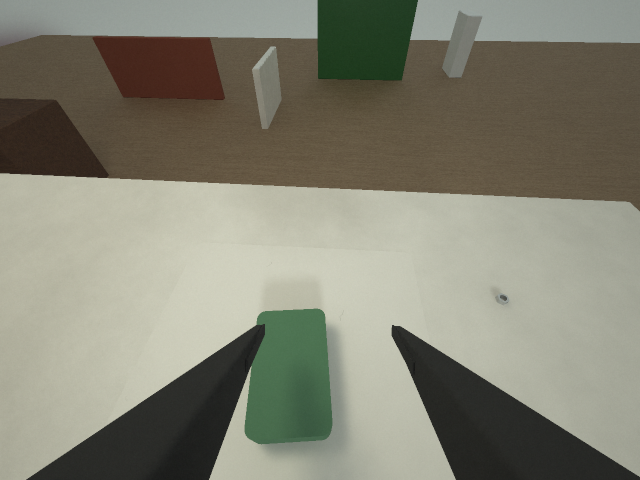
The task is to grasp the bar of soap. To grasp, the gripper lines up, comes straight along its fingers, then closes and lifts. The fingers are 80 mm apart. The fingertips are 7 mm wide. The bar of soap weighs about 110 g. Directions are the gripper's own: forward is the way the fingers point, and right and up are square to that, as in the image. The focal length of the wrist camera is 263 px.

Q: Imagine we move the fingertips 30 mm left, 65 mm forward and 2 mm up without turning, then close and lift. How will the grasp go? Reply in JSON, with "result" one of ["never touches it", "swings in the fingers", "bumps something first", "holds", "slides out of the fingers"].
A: {"result": "never touches it"}

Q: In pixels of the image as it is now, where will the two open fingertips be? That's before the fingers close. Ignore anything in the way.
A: [246, 291] and [337, 292]

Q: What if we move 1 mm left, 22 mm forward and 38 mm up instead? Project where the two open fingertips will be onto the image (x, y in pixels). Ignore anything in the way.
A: [269, 262] and [384, 262]

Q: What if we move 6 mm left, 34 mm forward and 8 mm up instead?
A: [267, 297] and [372, 298]

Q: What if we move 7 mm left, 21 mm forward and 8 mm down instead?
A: [261, 325] and [373, 326]

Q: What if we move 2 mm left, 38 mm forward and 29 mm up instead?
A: [272, 269] and [378, 270]
